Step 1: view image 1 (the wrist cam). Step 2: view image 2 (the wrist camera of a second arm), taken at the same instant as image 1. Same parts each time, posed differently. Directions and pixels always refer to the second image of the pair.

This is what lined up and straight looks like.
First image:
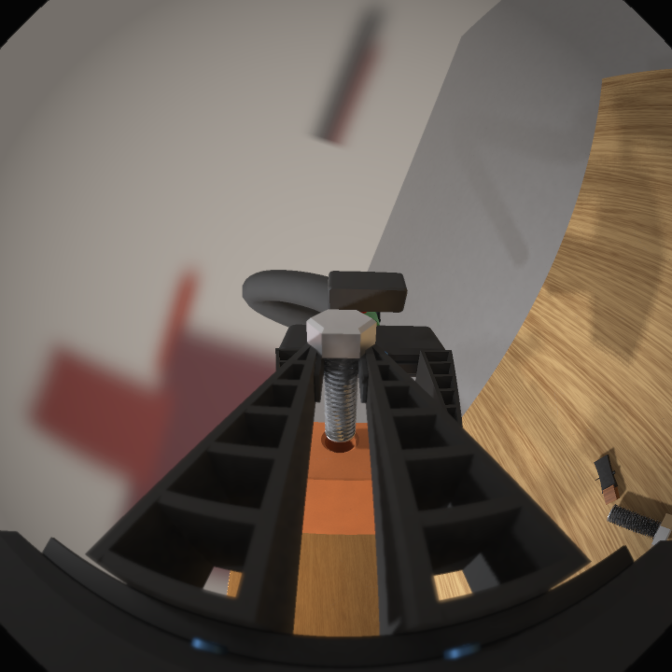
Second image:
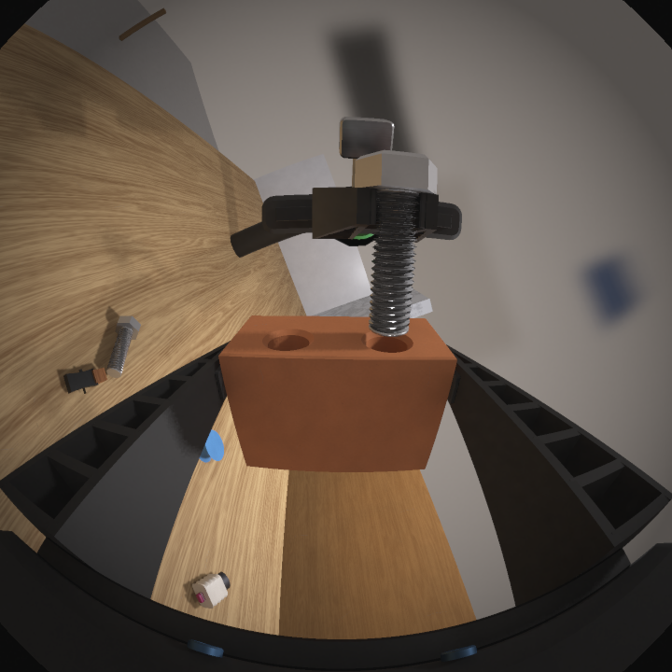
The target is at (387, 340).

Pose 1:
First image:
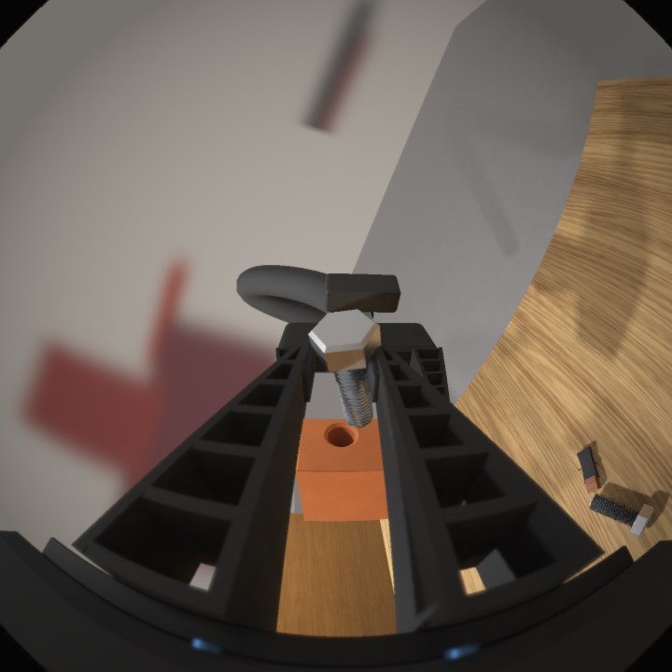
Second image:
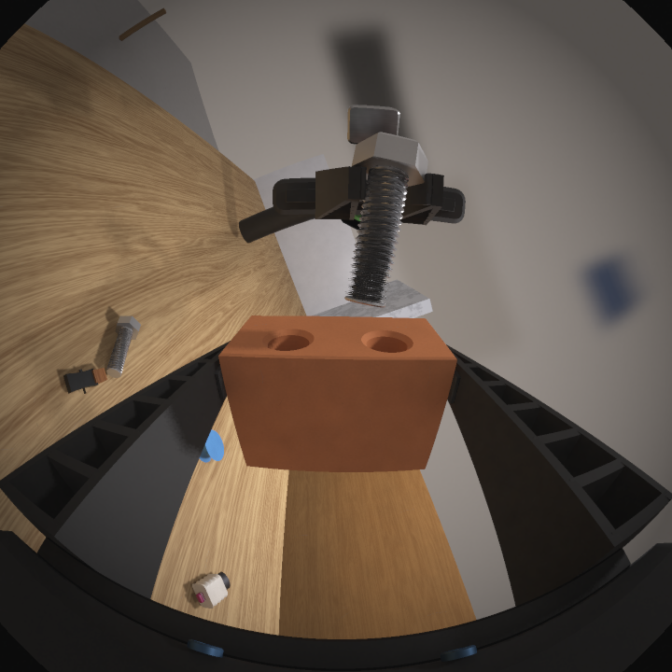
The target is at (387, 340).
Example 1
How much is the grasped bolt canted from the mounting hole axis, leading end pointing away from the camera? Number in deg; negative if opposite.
-14
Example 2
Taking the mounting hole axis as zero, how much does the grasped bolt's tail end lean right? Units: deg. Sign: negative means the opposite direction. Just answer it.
+8
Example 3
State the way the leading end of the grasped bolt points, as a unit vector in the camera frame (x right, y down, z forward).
[-0.18, 0.96, 0.20]

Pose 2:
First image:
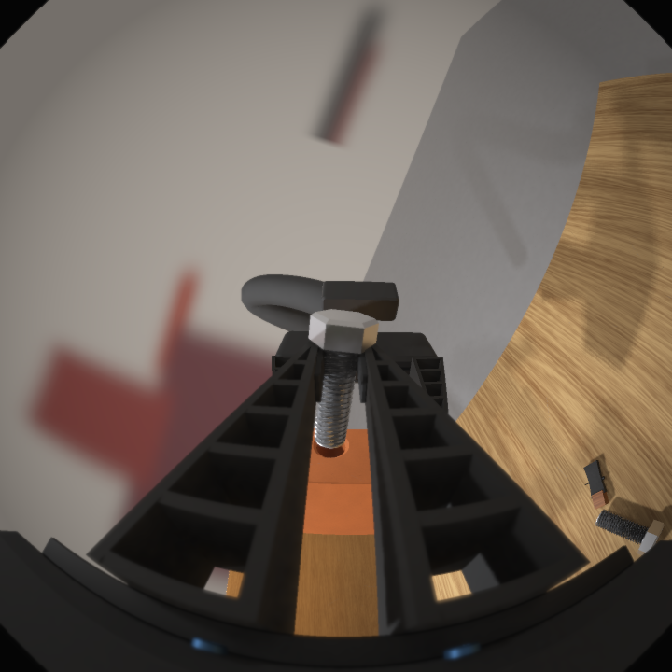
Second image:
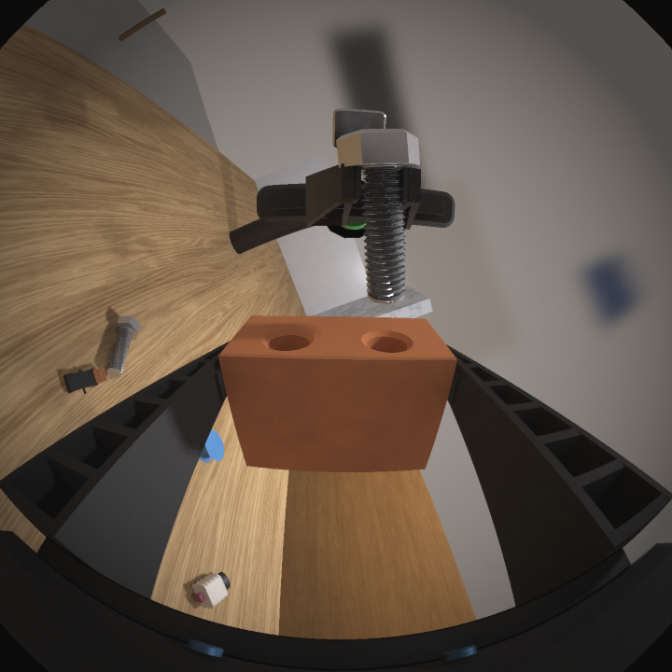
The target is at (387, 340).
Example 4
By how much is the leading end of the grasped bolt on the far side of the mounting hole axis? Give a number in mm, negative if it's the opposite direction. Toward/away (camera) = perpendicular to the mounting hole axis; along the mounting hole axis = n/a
+10.1
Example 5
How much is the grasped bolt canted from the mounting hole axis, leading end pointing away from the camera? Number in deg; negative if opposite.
+9
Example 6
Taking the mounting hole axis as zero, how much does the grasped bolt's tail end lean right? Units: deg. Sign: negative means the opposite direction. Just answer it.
-5
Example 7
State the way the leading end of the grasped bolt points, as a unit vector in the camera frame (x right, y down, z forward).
[0.10, 0.84, 0.53]

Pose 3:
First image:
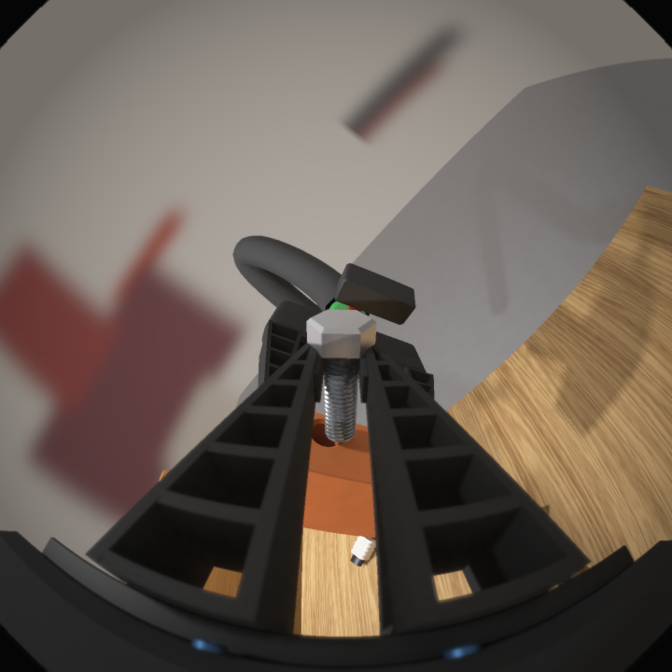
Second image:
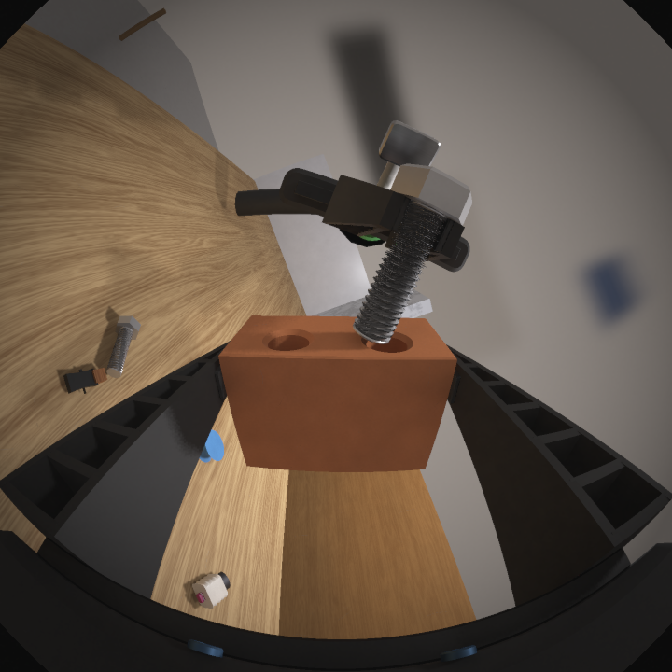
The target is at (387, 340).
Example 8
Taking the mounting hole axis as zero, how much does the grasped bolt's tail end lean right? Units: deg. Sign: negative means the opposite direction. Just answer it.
+20
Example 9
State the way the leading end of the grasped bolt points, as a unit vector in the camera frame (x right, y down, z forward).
[-0.36, 0.84, 0.41]

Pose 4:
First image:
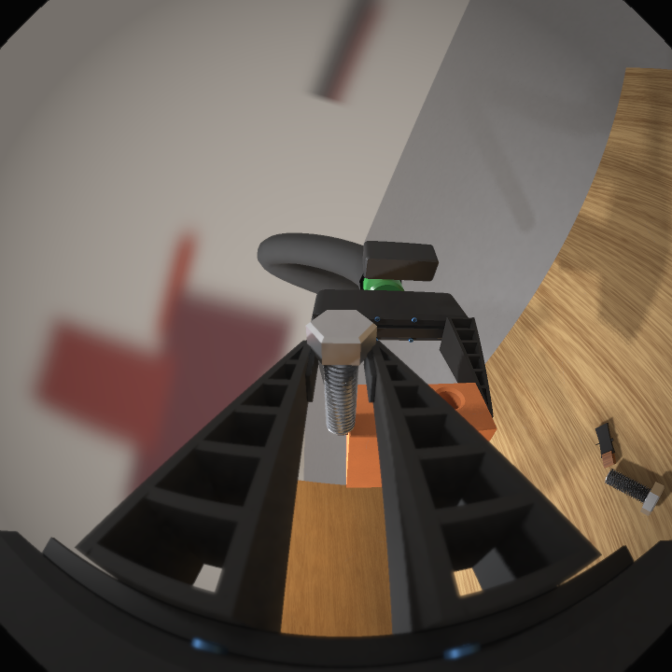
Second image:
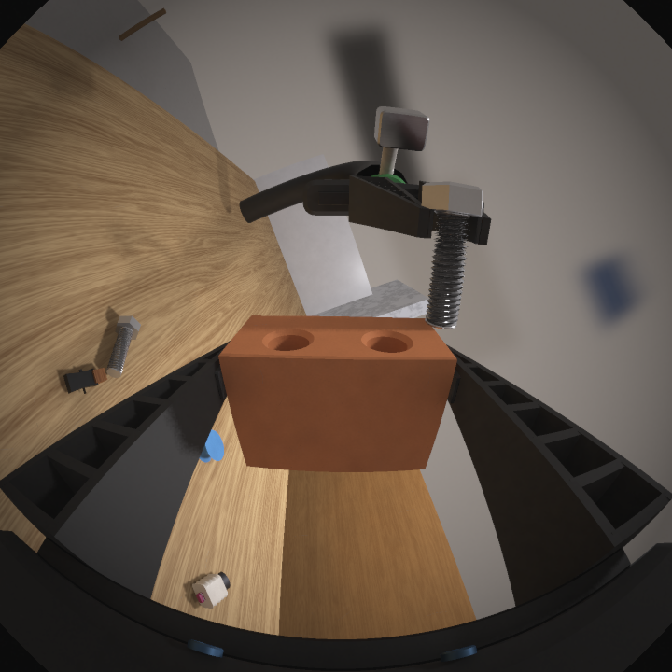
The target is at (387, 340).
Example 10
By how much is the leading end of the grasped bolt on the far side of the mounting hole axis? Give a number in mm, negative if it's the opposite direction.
+26.9
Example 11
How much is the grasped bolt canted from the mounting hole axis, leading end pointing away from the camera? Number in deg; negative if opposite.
0
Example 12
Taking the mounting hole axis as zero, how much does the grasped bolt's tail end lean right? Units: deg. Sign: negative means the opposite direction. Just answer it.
0
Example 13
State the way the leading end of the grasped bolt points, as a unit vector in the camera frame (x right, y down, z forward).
[-0.01, 0.91, 0.41]

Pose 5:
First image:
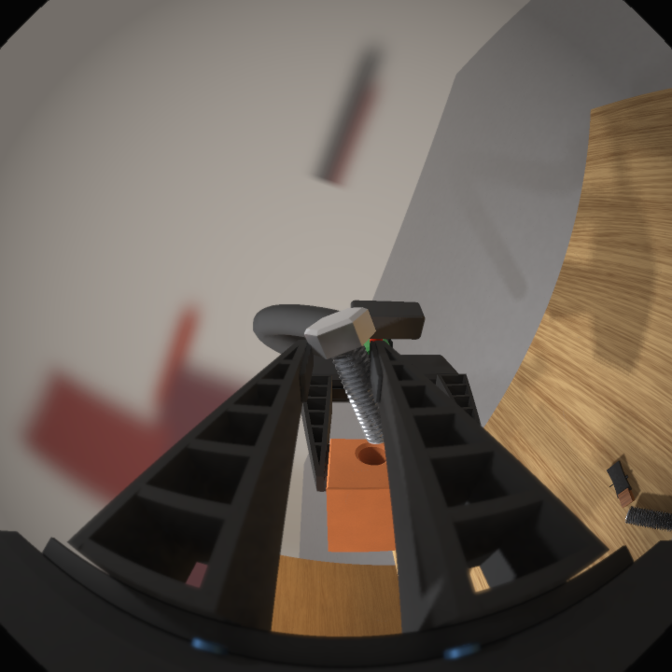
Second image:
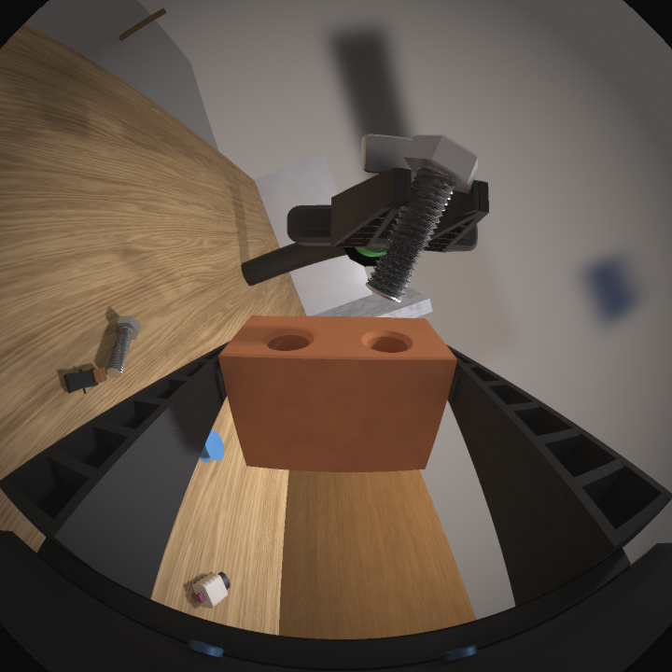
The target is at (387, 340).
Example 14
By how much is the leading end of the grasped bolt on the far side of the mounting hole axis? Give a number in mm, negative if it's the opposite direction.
+5.5
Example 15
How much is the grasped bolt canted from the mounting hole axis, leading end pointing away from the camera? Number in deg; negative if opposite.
-5
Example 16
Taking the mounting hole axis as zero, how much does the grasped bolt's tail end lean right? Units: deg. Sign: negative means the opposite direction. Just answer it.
+21
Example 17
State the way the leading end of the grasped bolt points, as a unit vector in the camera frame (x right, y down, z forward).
[-0.38, 0.84, 0.37]
